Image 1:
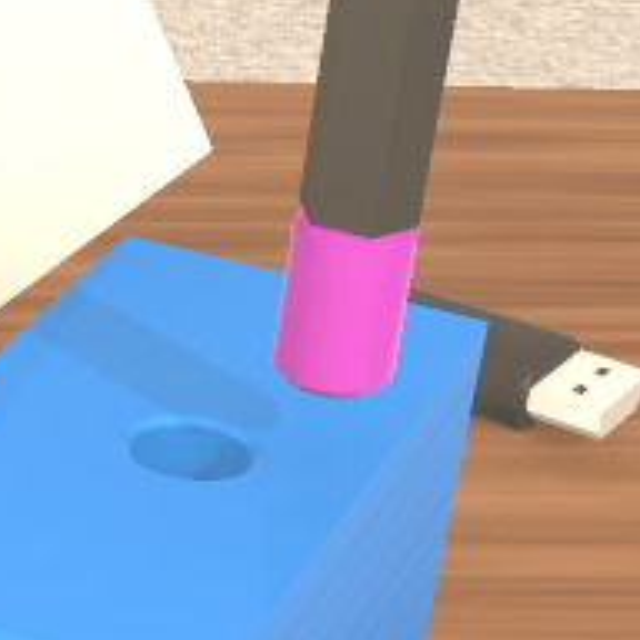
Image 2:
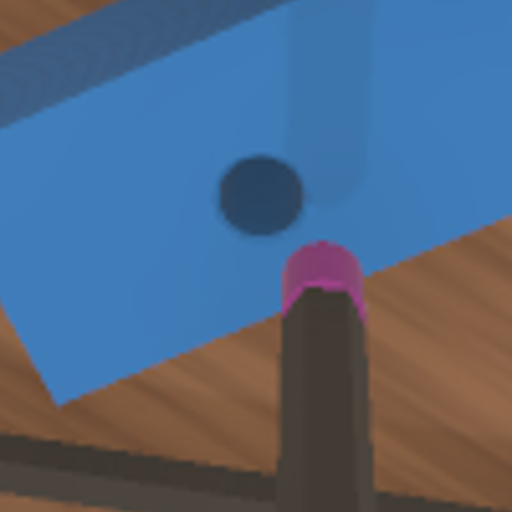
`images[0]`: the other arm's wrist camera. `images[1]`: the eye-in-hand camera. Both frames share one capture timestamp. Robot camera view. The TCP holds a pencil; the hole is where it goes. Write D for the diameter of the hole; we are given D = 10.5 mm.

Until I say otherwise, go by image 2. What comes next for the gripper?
Move the pencil 7.7 mm left and 7.2 mm closer to the camera. Then guide it straight in.
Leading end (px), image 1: (330, 377)
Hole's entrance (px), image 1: (191, 446)
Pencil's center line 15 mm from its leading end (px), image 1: (359, 205)
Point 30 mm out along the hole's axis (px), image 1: (238, 103)
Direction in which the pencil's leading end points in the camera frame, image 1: [-0.05, 0.82, 0.57]
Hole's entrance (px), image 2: (261, 198)
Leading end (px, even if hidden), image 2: (322, 276)
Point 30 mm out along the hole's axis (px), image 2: (256, 290)
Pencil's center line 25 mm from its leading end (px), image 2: (324, 359)
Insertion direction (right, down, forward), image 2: [-0.02, -0.42, 0.91]
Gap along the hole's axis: 7.5 mm
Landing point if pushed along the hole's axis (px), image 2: (322, 253)
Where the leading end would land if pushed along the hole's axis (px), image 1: (317, 457)

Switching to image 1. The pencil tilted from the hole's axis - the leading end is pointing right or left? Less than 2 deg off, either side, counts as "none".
none

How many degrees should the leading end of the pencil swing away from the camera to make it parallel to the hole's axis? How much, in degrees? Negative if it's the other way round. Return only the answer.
0.0
